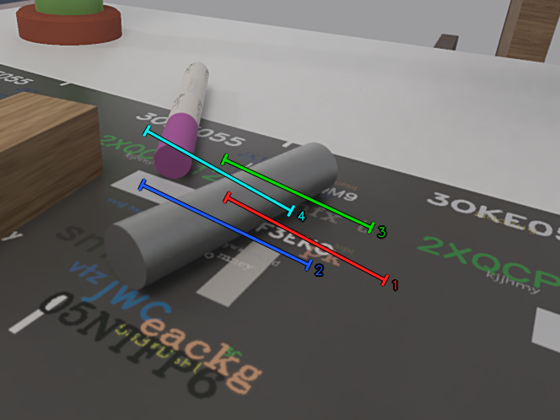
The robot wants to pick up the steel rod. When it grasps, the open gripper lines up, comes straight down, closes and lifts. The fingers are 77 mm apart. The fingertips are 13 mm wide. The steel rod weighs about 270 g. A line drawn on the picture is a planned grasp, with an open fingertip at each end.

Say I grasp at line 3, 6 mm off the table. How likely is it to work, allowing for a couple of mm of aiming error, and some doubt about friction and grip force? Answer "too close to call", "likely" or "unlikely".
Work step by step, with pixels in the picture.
Open fingertips: (224, 159) and (371, 227)
Way in: clear.
The fingers overlap it by 16 mm from their tips.
Width at the pads: 21 mm
Once gripped, the pads press on it head-on.
Weight: about 270 g
Center of mass: (237, 204), 32 mm horizontally from the middle of where it's gripped
The pads can hold that.
Answer: likely
